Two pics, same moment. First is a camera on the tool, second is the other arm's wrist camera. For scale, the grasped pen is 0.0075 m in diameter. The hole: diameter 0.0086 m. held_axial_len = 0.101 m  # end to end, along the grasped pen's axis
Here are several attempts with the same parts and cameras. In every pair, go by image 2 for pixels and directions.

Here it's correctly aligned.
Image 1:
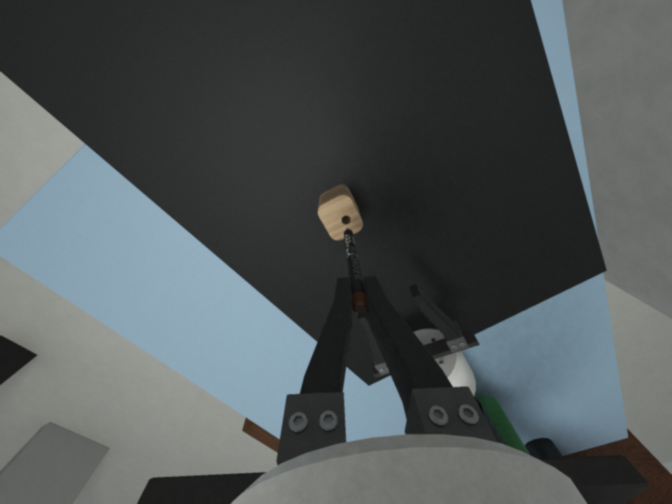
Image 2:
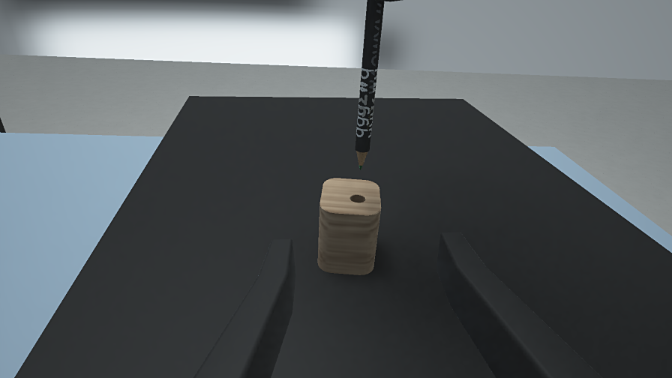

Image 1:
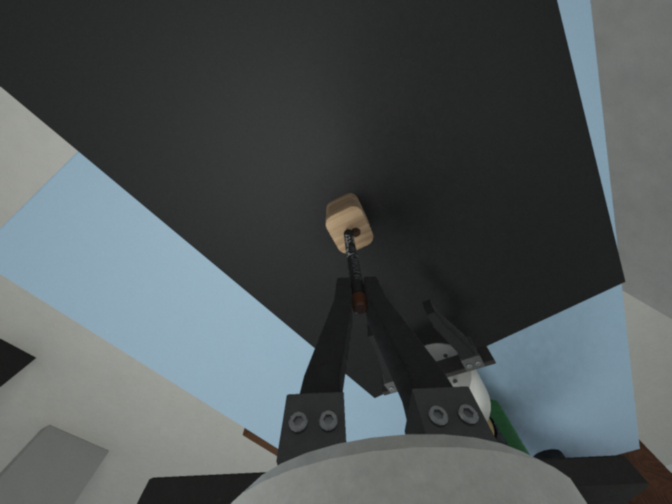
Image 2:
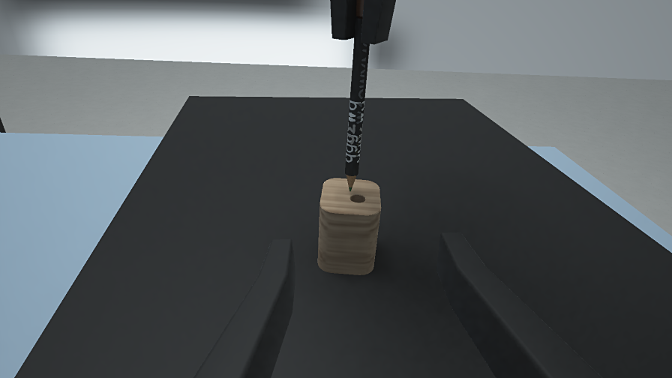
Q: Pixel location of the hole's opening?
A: [357, 198]
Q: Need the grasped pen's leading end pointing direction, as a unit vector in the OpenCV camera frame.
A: [-0.05, 0.87, 0.50]
